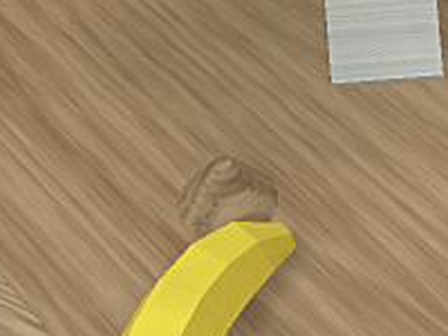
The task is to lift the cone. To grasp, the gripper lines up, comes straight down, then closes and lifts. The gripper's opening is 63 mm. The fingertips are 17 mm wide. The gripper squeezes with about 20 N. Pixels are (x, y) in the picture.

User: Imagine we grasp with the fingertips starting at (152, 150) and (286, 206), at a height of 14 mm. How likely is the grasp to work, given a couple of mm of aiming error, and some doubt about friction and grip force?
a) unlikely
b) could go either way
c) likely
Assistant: b
